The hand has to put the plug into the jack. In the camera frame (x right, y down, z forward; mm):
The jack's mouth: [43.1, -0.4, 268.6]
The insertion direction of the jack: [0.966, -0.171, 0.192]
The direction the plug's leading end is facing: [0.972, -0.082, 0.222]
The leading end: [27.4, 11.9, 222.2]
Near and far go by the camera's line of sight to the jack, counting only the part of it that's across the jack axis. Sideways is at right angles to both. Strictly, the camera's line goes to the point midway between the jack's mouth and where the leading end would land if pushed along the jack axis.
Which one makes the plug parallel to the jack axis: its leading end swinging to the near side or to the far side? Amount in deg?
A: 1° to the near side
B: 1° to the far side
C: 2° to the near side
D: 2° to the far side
C
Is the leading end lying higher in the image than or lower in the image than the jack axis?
lower
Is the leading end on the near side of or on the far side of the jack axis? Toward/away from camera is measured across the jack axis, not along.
near side
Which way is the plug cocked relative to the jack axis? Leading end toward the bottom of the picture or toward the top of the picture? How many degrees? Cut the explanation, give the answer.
down, 5°
